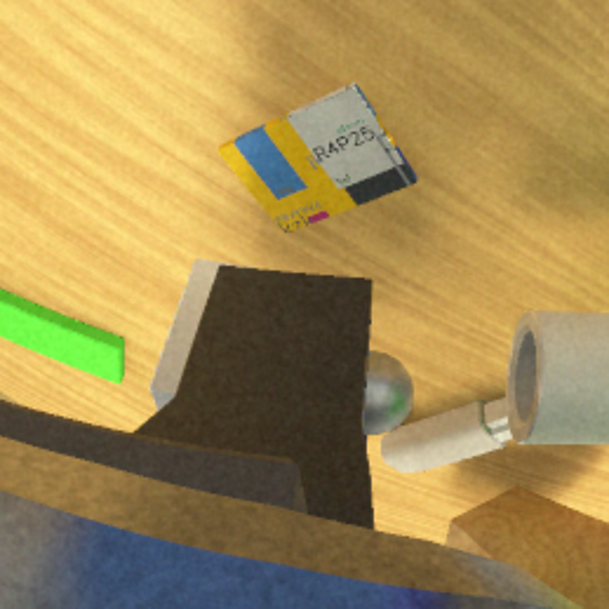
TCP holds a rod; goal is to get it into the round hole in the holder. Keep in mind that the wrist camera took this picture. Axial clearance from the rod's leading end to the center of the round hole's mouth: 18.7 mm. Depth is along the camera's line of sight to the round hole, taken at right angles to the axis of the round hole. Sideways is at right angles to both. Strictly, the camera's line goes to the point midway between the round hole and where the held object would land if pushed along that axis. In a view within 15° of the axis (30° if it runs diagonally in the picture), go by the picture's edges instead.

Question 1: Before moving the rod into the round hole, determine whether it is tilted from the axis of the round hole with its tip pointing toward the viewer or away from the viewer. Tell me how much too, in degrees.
0 degrees
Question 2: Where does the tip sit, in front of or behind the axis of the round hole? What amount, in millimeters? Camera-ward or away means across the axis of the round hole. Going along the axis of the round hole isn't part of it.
2 mm in front
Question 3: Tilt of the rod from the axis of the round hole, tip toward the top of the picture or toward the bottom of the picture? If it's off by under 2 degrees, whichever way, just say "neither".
neither
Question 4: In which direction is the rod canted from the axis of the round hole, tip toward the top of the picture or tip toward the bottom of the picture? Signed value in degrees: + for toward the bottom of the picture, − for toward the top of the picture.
0
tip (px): (413, 396)
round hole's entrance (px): (521, 376)
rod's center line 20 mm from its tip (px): (292, 383)
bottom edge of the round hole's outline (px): (518, 423)
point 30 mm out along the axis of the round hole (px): (348, 362)
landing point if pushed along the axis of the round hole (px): (522, 403)
